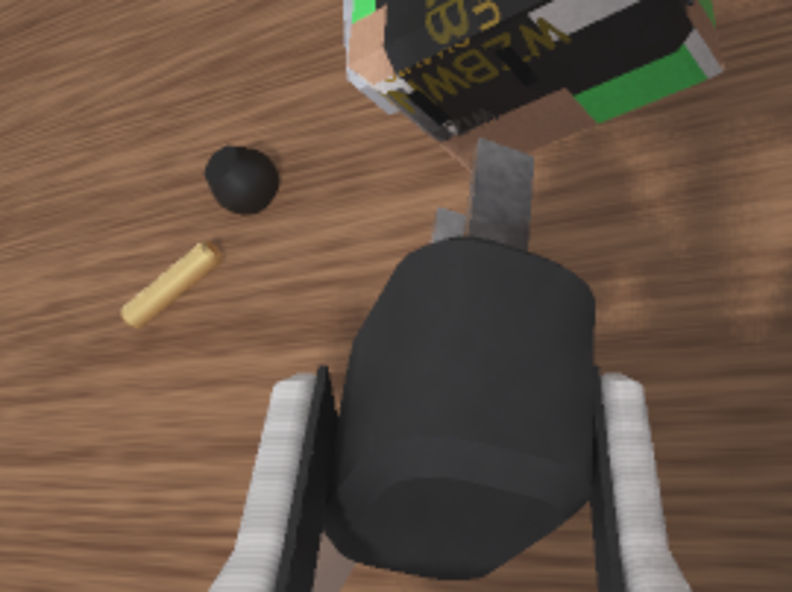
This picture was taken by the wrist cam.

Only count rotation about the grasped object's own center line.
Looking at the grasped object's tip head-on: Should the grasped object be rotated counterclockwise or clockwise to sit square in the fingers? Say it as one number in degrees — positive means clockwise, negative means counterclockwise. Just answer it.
23
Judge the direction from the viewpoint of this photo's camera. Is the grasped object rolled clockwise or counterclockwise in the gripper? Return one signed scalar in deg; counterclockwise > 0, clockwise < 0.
-23
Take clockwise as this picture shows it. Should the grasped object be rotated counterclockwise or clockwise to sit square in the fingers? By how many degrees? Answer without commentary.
23° counterclockwise
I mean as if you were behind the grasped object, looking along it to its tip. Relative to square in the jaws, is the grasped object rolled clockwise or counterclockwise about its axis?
clockwise
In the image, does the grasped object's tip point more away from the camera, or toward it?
away
